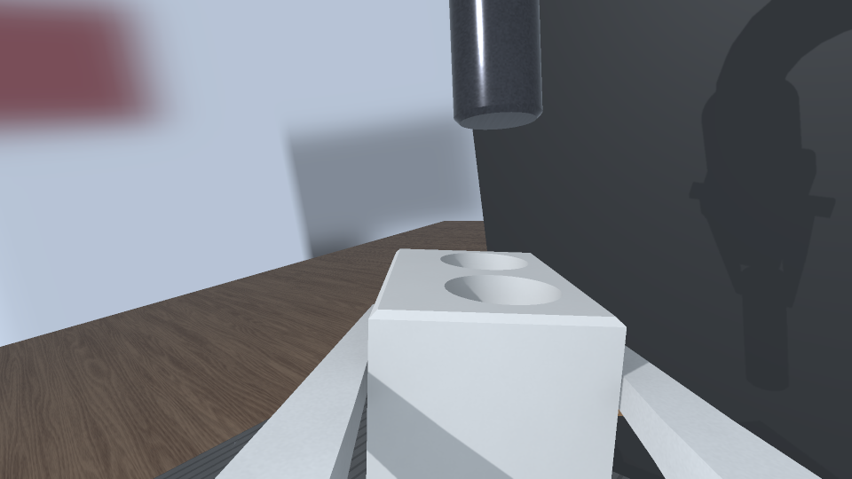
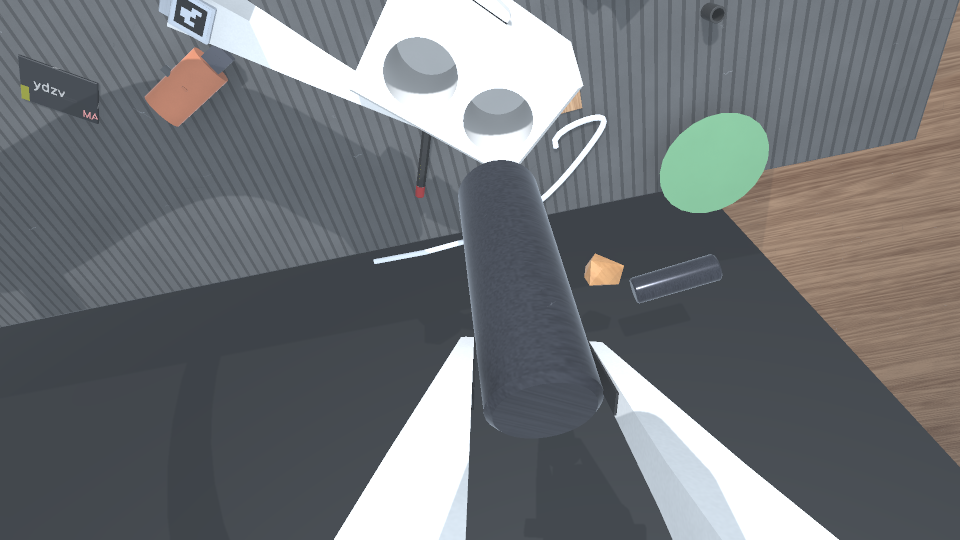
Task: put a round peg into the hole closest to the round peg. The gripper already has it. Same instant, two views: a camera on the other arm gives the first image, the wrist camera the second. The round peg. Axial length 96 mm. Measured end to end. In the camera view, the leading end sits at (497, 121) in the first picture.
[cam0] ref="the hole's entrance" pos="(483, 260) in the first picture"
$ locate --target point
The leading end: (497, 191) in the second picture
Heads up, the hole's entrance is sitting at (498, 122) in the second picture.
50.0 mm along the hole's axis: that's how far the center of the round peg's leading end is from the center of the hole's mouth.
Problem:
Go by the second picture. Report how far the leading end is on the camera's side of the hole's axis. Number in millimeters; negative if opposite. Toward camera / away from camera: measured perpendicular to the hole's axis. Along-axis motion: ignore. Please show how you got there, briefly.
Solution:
The second picture: leading end at (497, 191), hole at (498, 122)
The first picture: leading end at (497, 121), hole at (483, 260)
Let g be the gap along the axis, d the offset away from the second picture's camera, and s the offset to the right in the second picture
s ≈ -0.4 mm
In the second picture it looks 26.1 mm out along the axis: 0.47 g + 0.88 d = 26.1
In the first picture it looks 49.4 mm out along the axis: 0.98 g + 0.12 d + 0.14 s = 49.4
Solving: g = 50.1 mm, d = 2.9 mm
Final answer: -2.9
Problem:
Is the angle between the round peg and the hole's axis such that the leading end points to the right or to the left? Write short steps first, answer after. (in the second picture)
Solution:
Leading end at (497, 191)
50 mm back along its center line: (517, 283)
If it were straight, that would be at (497, 284)
The difference has a component of 19.7 px to the right
At about 3.14 px/mm, that's 19.7 / 3.14 = 6.3 mm
Its tail end leans asin(6.3 / 50) = 7° that way, so its leading end points to the left
Final answer: left
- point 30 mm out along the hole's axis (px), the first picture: (488, 178)
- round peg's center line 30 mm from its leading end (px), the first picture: (494, 35)
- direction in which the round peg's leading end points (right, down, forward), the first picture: [0.04, 1.00, 0.04]
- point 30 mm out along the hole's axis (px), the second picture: (498, 157)
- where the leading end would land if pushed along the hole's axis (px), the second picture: (497, 127)
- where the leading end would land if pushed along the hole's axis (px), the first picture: (490, 260)
